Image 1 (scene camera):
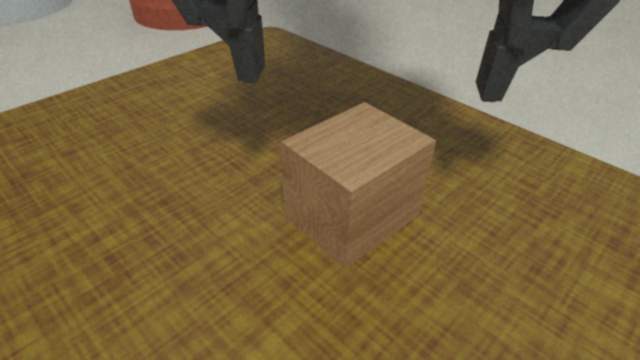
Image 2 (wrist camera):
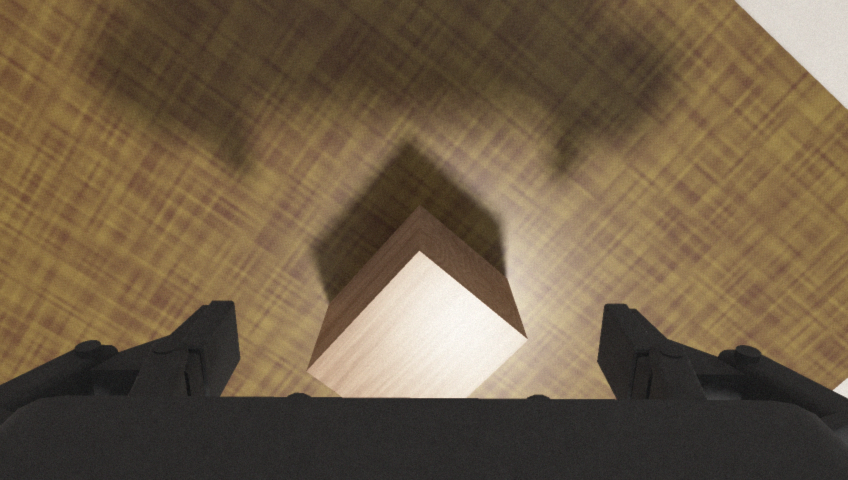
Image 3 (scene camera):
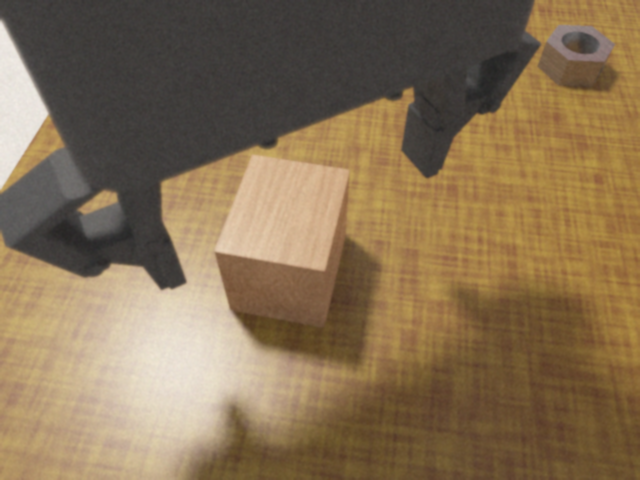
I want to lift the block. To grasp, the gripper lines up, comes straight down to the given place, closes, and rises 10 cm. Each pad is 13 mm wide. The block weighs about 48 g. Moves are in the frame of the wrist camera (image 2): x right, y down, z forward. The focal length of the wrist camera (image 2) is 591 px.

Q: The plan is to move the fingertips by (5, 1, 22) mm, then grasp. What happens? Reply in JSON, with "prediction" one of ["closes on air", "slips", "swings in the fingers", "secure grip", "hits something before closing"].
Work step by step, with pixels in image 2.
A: Open fingertips: (282, 319) and (595, 322)
Their height above the table: 38 mm
Way in: clear.
The fingers overlap it by 4 mm from their tips.
Width at the pads: 53 mm
Once gripped, the pads press on it about 15° from head-on.
Weight: about 48 g
Center of mass: (416, 320), 9 mm horizontally from the middle of where it's gripped
The pads can hold that.
Answer: {"prediction": "secure grip"}

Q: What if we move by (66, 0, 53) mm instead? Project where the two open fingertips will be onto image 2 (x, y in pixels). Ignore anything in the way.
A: (488, 305) and (751, 308)

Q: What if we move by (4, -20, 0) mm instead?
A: (252, 247) and (614, 250)

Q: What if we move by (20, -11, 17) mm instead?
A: (333, 279) and (656, 282)
